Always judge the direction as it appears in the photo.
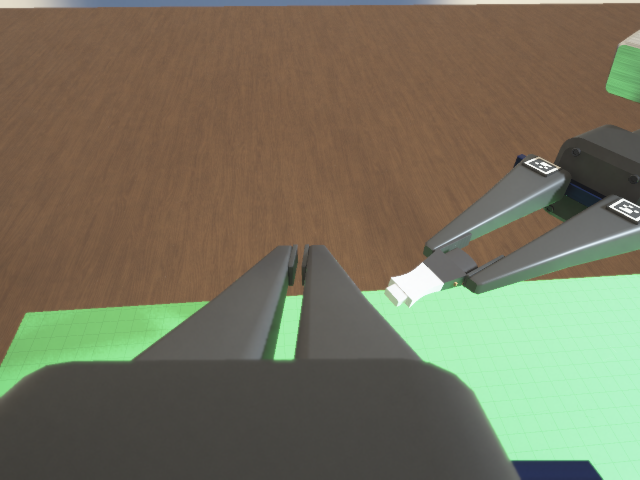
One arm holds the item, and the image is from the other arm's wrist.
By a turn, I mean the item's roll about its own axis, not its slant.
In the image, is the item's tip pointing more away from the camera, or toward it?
toward
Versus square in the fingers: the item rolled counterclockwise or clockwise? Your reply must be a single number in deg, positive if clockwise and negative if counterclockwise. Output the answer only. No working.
8
